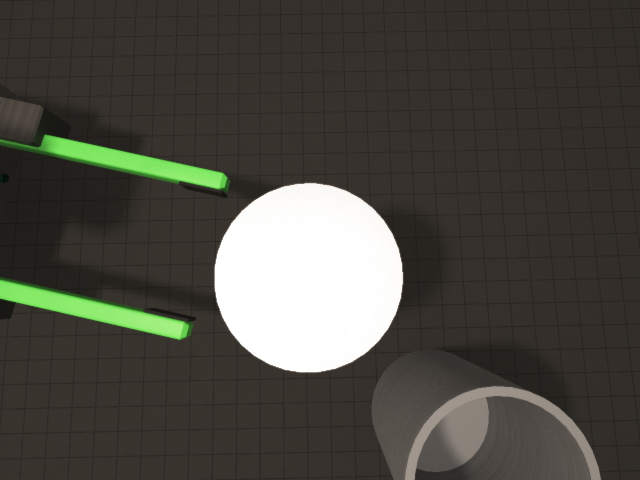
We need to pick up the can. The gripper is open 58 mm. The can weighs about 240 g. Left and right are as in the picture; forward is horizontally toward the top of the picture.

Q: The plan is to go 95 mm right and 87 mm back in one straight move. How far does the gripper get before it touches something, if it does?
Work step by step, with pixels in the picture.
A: Path of the gripper's tip: [209, 255] to [421, 455]
Height above the table: 64 mm to 64 mm
After 33 mm, a finger hits the can at [273, 239].
Answer: About 33 mm
